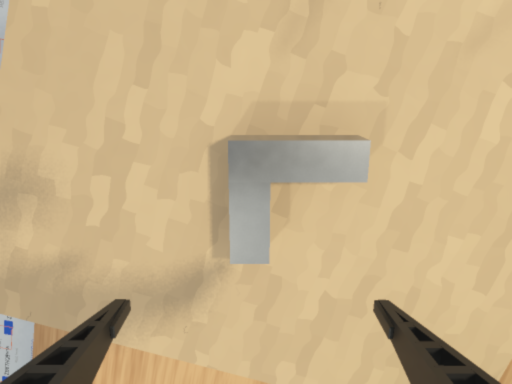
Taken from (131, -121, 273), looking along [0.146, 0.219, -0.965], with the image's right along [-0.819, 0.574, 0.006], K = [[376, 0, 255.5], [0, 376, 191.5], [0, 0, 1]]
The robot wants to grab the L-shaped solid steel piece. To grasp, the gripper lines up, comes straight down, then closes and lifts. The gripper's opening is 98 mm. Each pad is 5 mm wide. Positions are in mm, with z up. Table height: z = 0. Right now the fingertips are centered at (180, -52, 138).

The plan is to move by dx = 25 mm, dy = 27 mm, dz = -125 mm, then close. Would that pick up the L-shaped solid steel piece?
No

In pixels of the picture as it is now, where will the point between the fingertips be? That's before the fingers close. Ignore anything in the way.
(245, 255)

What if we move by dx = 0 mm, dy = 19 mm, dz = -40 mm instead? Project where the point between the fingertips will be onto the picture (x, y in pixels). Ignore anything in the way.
(273, 288)

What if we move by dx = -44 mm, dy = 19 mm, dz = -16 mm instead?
(359, 263)
